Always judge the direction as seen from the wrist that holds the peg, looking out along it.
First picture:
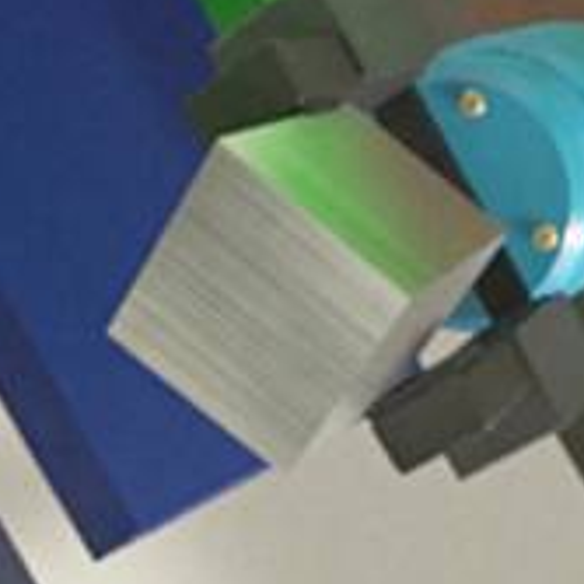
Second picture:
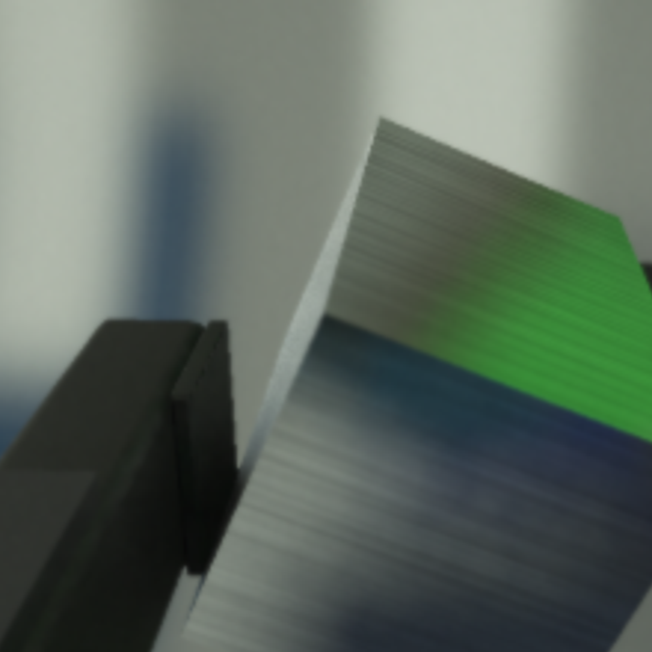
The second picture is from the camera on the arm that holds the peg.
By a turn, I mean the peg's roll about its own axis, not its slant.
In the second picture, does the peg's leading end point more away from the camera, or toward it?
away
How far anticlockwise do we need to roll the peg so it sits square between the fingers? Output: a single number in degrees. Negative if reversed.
22
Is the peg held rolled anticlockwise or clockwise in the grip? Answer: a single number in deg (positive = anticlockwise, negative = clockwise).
-22
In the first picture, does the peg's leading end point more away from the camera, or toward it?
toward
